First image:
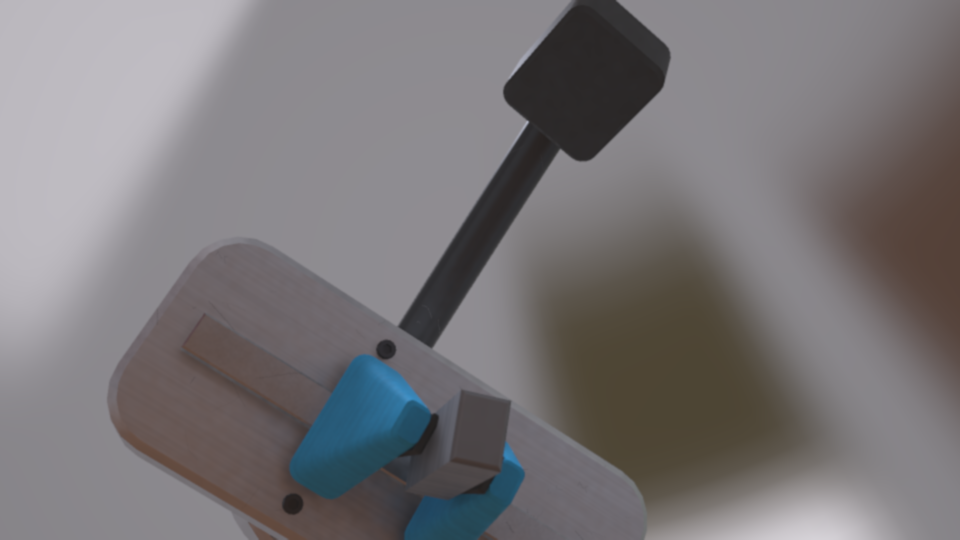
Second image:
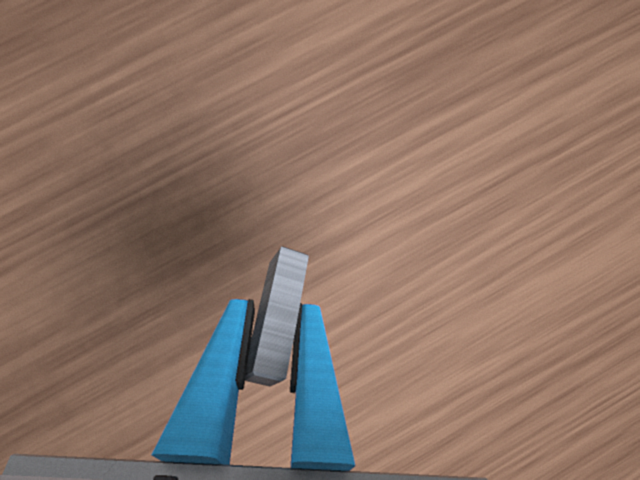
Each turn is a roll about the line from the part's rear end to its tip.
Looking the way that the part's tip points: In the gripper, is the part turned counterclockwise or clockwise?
clockwise
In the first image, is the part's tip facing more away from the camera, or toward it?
toward
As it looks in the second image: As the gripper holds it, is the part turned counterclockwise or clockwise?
clockwise
